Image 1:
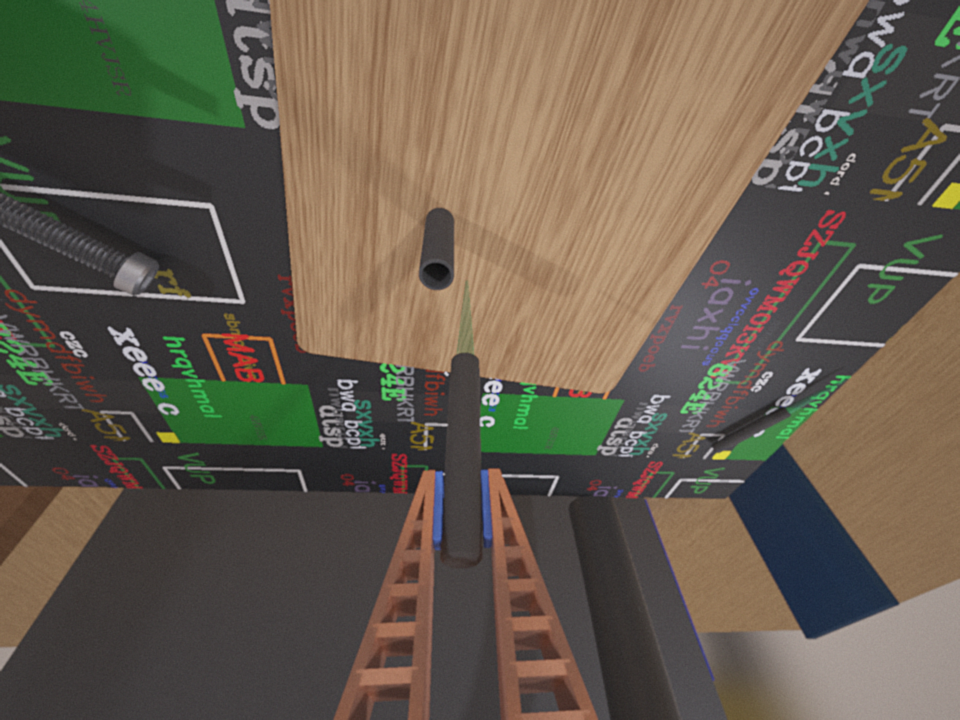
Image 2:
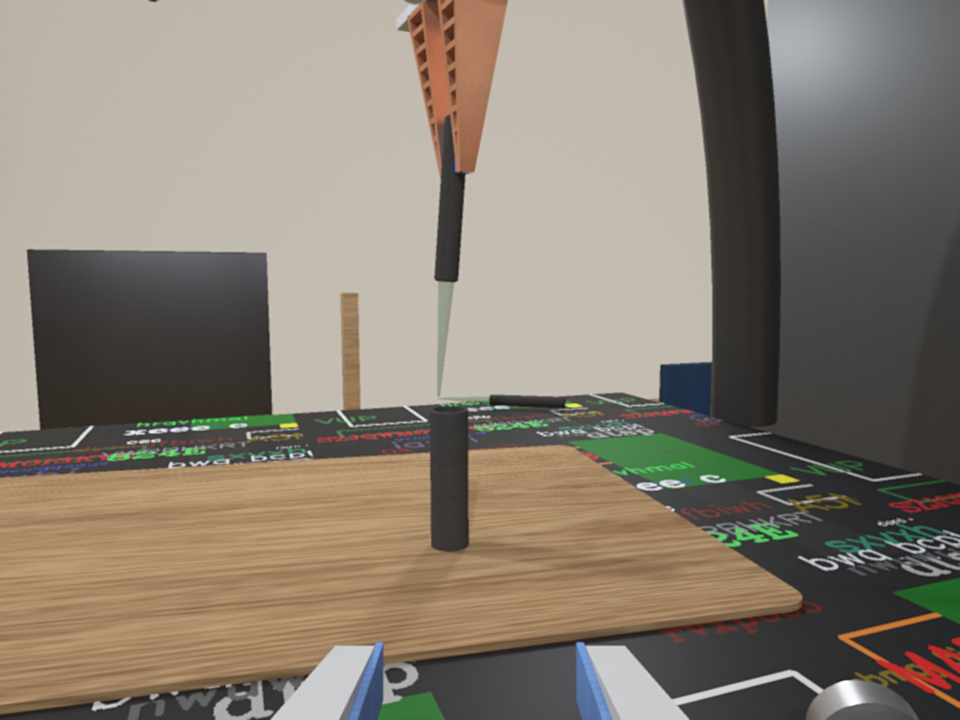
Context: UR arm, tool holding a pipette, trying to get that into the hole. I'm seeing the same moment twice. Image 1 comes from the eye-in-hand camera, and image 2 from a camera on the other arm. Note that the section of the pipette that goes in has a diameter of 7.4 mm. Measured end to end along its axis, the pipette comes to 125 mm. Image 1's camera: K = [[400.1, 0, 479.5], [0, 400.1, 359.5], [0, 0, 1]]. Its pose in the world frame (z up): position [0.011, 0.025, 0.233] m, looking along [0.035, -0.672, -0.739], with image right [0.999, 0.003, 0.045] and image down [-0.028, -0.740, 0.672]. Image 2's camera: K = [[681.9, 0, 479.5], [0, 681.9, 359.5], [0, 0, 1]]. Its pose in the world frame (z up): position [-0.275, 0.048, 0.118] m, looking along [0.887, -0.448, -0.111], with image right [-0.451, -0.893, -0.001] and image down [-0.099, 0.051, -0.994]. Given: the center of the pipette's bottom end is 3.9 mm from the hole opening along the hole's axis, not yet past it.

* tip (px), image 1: (466, 281)
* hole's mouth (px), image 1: (436, 275)
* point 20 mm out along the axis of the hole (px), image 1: (434, 298)
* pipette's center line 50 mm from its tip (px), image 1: (465, 356)
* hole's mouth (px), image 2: (449, 409)
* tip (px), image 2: (438, 395)
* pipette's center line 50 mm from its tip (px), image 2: (445, 287)
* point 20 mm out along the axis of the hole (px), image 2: (448, 364)
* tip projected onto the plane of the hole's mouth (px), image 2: (438, 403)
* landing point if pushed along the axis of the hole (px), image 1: (466, 277)
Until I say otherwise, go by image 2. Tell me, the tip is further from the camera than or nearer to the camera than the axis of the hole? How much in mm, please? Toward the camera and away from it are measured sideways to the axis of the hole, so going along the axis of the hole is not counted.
further, 14 mm
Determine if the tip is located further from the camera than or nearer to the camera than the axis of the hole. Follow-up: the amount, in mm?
further, 14 mm
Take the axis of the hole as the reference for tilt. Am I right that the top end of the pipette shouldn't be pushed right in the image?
Yes
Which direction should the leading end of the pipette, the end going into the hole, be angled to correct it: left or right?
right
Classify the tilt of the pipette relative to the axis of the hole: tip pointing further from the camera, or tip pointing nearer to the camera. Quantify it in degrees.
further, 0.3°
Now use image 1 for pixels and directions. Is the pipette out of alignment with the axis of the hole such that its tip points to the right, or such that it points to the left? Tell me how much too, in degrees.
right, 1.7°
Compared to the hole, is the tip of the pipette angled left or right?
Right.
